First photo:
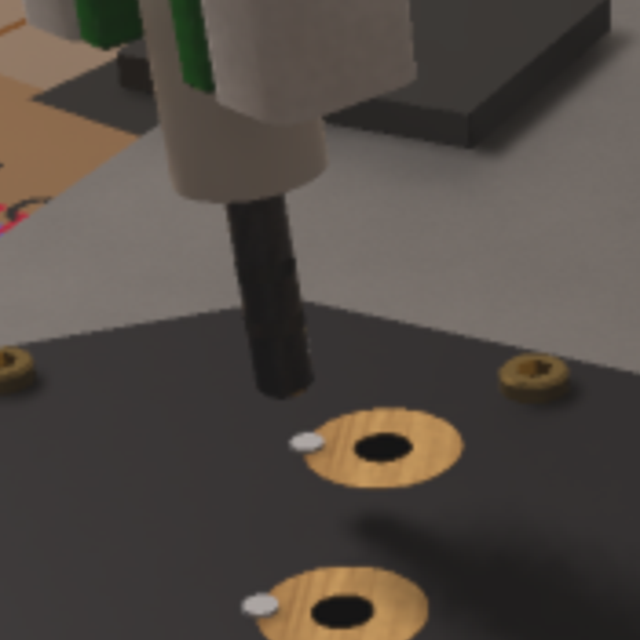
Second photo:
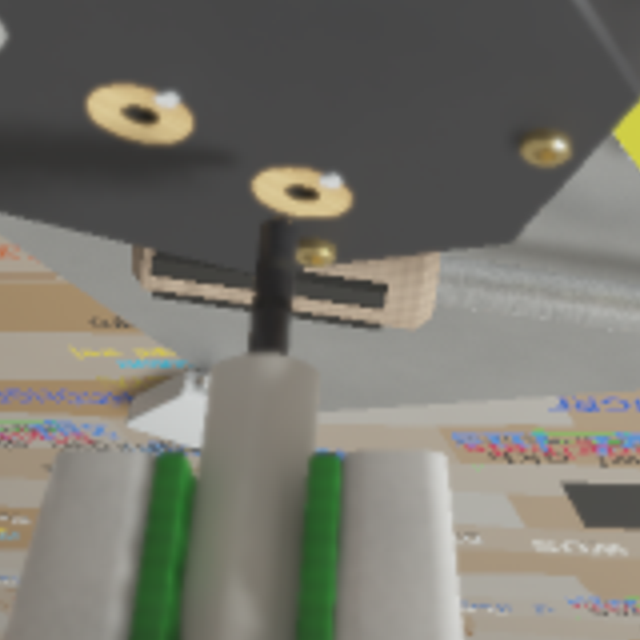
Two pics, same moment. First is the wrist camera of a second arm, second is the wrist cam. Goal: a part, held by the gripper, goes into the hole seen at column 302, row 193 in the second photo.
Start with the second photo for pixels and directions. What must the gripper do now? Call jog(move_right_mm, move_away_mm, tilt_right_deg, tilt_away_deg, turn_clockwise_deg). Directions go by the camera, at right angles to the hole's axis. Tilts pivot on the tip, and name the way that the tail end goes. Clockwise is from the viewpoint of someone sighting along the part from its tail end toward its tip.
jog(1.5, 6.5, -6, 3, 0)
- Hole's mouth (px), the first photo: (382, 448)
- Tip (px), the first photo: (286, 390)
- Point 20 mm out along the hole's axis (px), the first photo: (366, 151)
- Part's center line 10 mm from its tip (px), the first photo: (260, 235)
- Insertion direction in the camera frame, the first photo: [0.06, 0.86, 0.51]
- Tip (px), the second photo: (280, 223)
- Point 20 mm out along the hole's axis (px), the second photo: (261, 400)
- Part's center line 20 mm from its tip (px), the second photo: (258, 451)
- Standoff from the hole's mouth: 6.6 mm
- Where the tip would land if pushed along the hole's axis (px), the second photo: (293, 158)
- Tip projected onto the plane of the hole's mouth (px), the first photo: (293, 485)
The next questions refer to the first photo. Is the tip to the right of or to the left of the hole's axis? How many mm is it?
5.6 mm left
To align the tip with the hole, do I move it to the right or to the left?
Right
